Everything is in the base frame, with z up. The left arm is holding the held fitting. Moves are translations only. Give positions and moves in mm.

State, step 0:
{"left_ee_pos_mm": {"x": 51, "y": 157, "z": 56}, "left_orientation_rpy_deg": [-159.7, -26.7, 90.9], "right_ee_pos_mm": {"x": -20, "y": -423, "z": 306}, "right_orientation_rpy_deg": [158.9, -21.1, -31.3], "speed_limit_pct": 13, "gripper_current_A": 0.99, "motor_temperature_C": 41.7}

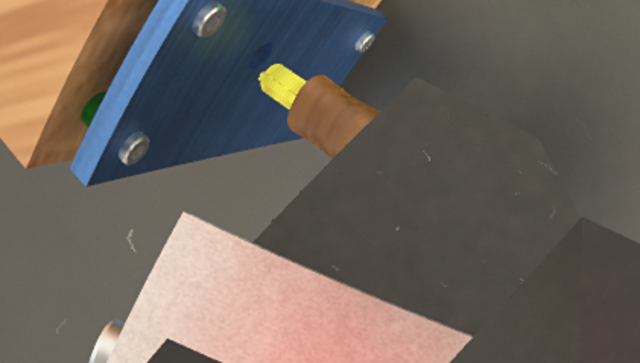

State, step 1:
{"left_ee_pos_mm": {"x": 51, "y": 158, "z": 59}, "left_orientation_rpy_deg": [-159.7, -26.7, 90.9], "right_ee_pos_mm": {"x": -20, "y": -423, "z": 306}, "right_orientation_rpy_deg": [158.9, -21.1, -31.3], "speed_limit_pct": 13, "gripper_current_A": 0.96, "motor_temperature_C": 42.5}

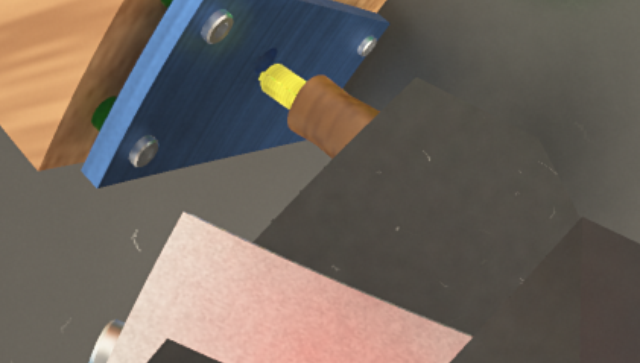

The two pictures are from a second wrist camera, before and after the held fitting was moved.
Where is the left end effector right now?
{"x": 51, "y": 158, "z": 59}
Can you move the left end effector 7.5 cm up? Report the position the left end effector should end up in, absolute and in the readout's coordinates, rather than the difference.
{"x": 51, "y": 158, "z": 134}
